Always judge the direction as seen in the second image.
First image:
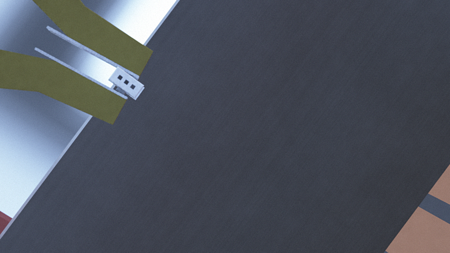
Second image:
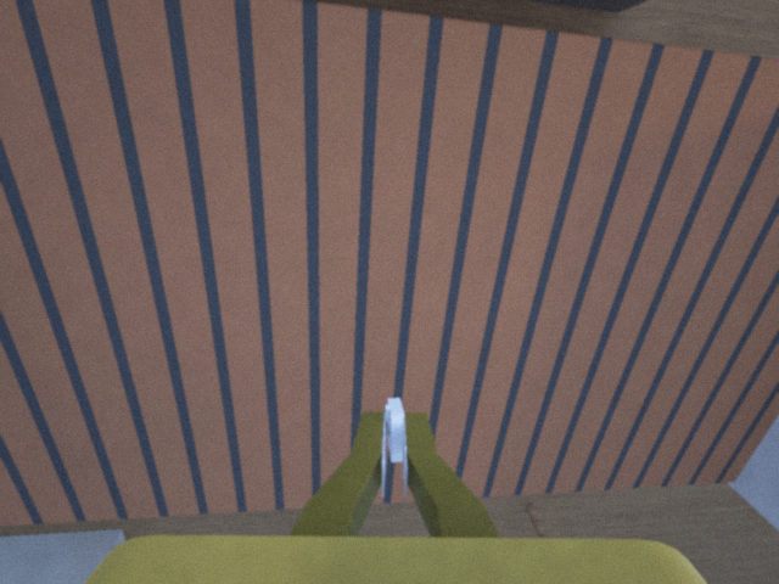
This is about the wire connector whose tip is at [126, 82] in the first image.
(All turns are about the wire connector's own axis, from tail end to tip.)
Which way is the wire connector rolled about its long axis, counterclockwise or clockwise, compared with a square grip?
counterclockwise

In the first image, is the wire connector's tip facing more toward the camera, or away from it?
toward

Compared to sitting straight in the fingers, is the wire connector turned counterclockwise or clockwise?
counterclockwise

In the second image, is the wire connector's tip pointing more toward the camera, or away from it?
away
